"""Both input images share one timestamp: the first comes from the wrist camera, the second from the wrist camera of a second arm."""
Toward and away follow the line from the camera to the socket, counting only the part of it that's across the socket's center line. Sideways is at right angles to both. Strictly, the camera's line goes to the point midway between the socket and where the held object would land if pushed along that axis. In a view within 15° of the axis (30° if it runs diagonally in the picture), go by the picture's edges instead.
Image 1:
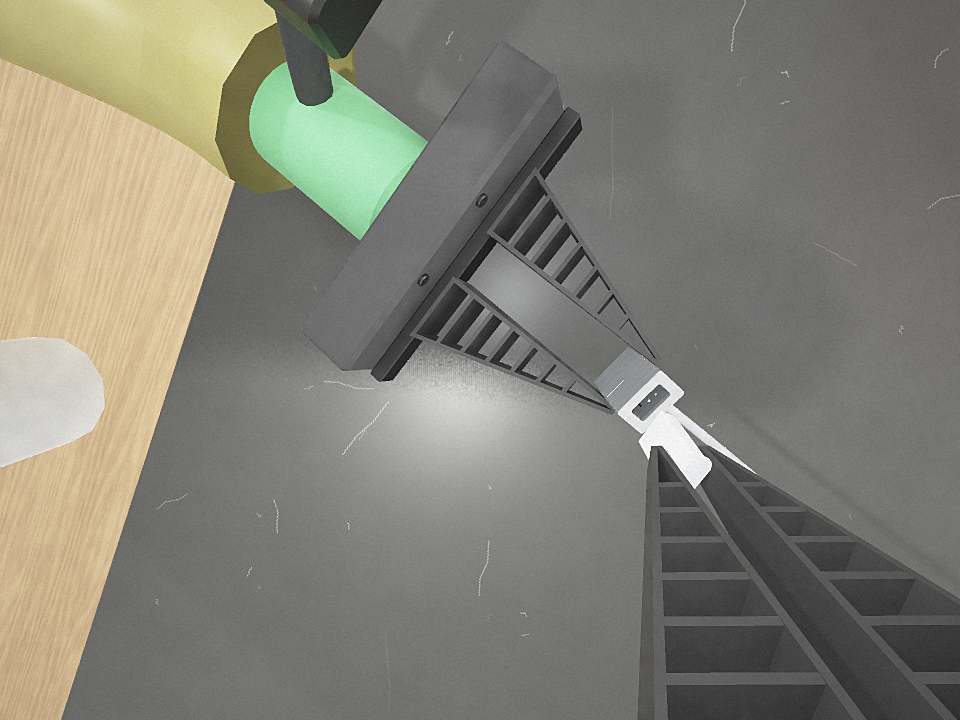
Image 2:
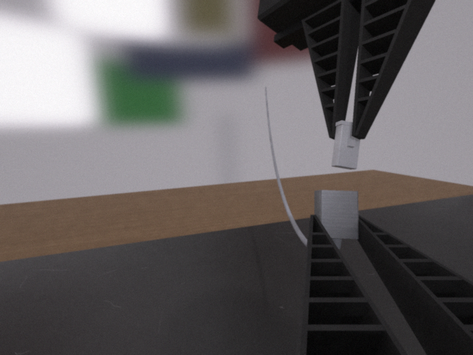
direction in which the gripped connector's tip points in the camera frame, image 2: [-0.14, 0.99, -0.03]
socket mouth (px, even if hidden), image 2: (335, 190)

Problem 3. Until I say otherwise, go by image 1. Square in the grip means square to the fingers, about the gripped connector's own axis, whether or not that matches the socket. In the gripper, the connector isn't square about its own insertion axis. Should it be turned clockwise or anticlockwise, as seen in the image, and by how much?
anticlockwise, 27°

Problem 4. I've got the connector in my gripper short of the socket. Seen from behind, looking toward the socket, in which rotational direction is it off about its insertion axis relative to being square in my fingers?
Clockwise
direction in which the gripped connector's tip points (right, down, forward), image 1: [0.00, -0.40, 0.92]
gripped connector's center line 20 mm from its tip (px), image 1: (682, 470)

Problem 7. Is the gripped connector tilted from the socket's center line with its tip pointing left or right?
right
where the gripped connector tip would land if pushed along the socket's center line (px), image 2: (344, 191)

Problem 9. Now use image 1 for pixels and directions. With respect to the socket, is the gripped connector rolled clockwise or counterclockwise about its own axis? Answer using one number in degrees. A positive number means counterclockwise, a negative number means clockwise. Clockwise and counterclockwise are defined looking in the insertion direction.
15

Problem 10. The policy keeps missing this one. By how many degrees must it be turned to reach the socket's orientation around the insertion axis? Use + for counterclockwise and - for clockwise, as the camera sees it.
-15°
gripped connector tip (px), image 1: (656, 429)
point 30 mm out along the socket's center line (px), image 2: (334, 136)
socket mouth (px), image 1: (650, 402)
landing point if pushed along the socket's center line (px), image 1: (639, 410)

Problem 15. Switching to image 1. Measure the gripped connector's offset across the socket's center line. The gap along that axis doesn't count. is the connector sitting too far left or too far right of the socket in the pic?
too far left

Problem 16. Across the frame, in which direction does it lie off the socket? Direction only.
left
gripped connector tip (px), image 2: (343, 167)
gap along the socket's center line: 12.5 mm
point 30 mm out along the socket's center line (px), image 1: (701, 452)
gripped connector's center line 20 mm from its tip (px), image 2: (348, 131)
